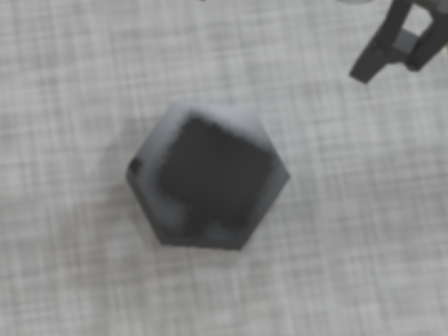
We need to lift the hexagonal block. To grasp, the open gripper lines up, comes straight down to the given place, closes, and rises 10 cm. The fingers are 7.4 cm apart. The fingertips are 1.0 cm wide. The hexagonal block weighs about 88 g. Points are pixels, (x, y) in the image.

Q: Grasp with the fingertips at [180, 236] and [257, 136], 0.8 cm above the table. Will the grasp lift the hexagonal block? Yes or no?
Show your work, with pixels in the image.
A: Way in: a finger hits the hexagonal block at [255, 124].
Answer: No
